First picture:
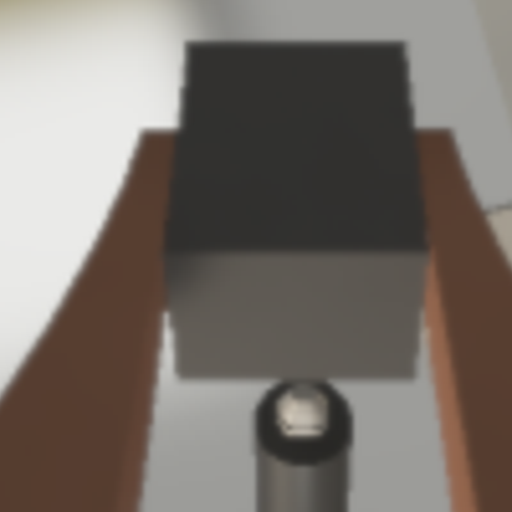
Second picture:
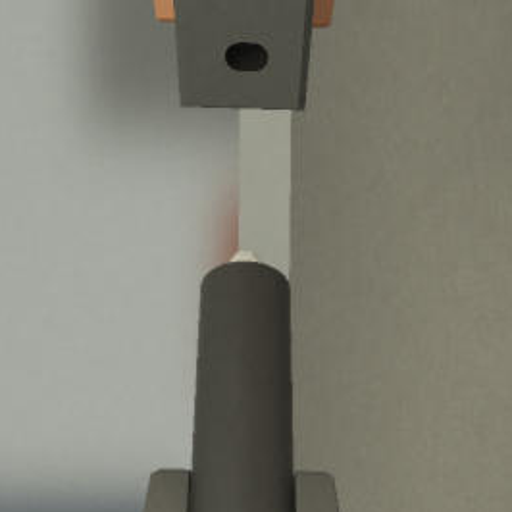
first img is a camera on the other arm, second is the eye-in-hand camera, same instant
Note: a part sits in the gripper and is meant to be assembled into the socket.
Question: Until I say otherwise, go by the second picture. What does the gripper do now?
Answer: Shift the part 0.5 mm to the left and 8.3 mm toward the viewer. Then push it straight in.
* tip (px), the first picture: (303, 393)
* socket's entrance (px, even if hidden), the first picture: (301, 256)
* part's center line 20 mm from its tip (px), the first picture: (303, 457)
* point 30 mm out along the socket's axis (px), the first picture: (300, 383)
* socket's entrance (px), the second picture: (246, 57)
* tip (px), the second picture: (245, 256)
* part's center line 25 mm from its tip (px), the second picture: (244, 365)
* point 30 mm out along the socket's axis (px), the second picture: (244, 157)
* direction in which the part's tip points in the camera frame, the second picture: [0.00, -0.87, 0.49]
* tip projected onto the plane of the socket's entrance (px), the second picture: (248, 92)
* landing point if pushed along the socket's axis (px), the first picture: (304, 204)
